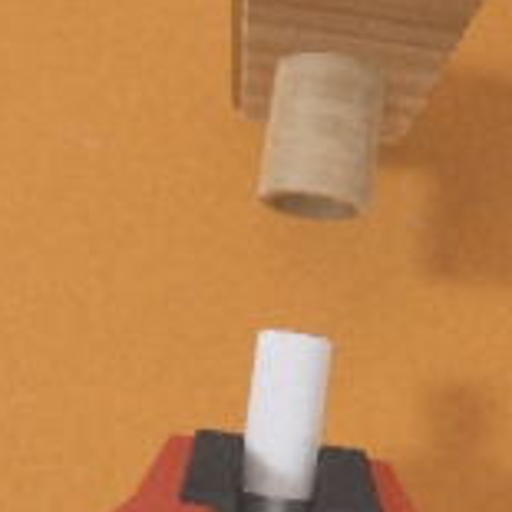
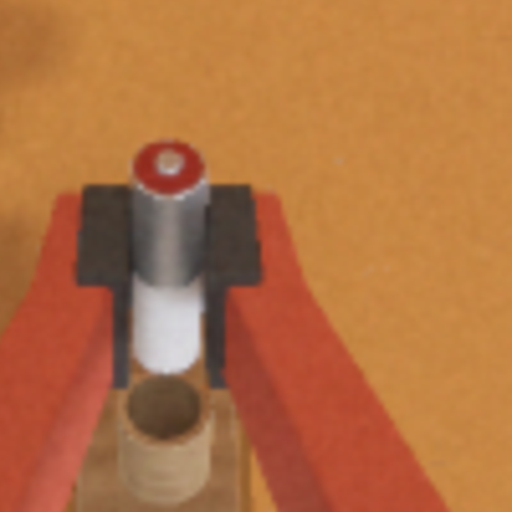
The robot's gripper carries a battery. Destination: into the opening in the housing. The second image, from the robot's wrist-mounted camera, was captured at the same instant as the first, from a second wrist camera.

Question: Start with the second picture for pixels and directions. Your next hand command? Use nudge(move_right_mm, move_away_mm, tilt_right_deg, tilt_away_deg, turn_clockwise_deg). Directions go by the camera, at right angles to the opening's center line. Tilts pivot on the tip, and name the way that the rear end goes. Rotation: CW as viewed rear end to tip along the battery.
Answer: nudge(-0.2, 0.0, 0, 0, 0)
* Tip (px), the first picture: (295, 335)
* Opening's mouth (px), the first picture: (313, 207)
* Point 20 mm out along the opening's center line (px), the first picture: (296, 342)
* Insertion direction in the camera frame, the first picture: [0.13, -0.98, 0.17]
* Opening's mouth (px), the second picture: (164, 406)
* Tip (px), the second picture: (166, 346)
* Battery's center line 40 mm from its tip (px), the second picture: (168, 185)
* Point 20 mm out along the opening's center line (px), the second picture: (165, 342)
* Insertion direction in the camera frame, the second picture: [0.00, 0.69, 0.73]
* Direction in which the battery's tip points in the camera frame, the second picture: [0.00, 0.69, 0.73]
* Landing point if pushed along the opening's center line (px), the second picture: (165, 406)
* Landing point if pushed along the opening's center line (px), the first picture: (312, 207)
